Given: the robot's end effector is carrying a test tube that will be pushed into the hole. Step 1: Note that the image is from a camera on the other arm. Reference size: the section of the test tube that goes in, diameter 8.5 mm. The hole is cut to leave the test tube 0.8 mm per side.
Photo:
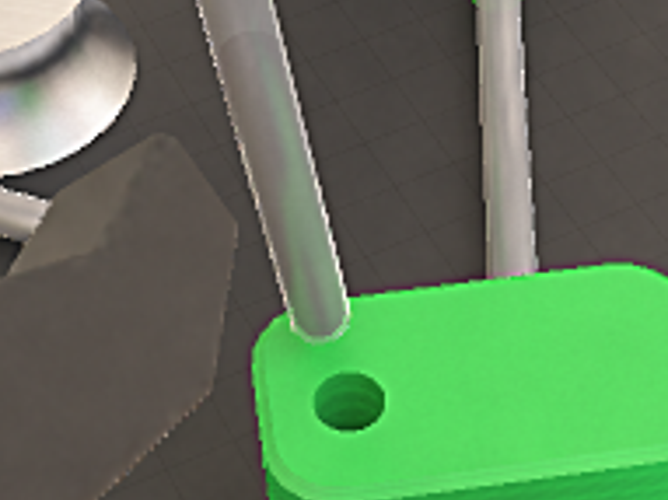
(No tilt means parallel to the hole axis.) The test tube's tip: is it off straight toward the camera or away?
Toward, by 2°.
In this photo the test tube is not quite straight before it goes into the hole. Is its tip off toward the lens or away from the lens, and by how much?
Toward the lens, 2°
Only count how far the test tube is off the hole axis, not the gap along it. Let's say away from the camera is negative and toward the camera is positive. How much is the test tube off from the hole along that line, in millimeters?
-11.2 mm
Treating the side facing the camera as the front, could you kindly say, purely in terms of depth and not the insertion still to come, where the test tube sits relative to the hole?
Behind it
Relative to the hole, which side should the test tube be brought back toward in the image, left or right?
Right
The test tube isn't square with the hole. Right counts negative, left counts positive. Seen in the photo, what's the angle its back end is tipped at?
7°
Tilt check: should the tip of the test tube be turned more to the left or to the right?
left
